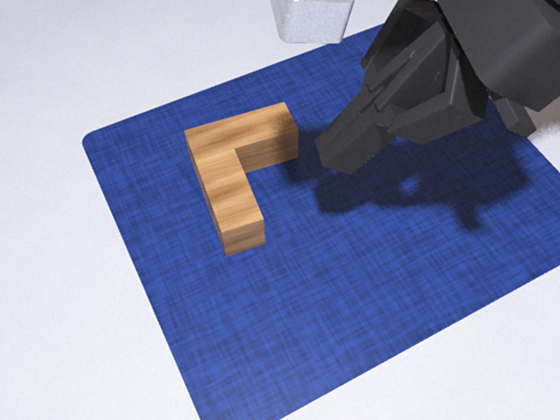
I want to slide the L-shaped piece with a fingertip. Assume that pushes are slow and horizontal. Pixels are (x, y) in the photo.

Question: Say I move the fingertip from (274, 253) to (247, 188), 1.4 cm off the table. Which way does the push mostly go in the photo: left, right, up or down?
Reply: up

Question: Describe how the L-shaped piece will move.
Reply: It slides along with almost no turn.
